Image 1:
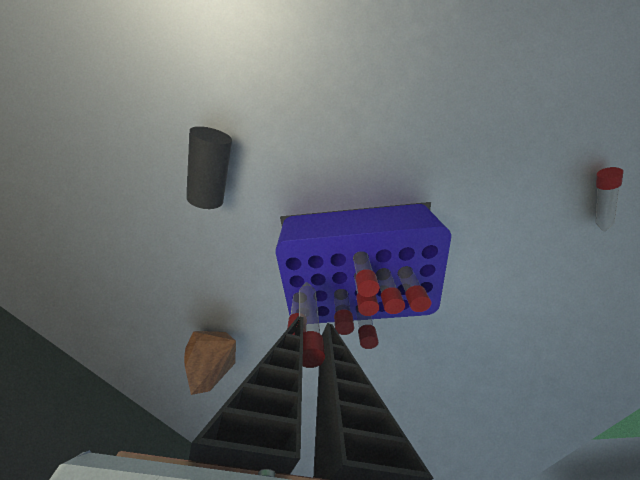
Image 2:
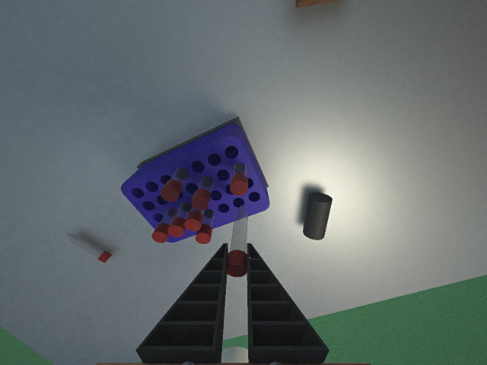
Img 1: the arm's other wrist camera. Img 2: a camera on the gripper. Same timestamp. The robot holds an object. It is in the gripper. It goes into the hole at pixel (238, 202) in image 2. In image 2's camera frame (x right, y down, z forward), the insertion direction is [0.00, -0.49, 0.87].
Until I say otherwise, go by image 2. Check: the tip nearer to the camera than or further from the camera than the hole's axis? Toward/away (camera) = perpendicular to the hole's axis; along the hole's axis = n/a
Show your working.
Image 2: tip at (242, 206), hole at (238, 202)
Image 1: tip at (306, 283), hole at (315, 261)
Let g be the gap along the axis, d the offset away from image 2's camera, and s the offset to the right in image 2
s ≈ 3.8 mm
In image 2 it looks 3.1 mm out along the axis: 0.58 g + 0.82 d - 0.01 s = 3.1
In image 1 it looks 16.3 mm out along the axis: 0.56 g - 0.79 d - 0.26 s = 16.3
Solving: g = 18.2 mm, d = -9.0 mm
Final answer: nearer
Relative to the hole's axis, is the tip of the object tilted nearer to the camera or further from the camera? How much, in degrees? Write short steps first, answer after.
If it were straight, the object would be seen about 36° from end-on
It's seen about 42° from end-on
Its tail end leans 42 - 36 = 6° further from the camera, so its tip points nearer to the camera
Final answer: nearer, 6°
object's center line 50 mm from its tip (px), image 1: (309, 335)
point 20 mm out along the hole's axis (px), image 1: (315, 277)
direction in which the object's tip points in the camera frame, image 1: [-0.08, -0.43, 0.90]
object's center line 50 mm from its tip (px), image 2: (238, 251)
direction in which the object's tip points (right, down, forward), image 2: [0.06, -0.57, 0.82]
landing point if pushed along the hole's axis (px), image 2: (242, 195)
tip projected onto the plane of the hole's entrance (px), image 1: (307, 269)
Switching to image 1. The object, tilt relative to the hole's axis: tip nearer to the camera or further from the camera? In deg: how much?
further, 4°
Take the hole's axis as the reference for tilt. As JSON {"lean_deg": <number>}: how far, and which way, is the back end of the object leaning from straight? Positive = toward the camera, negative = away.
{"lean_deg": 4}
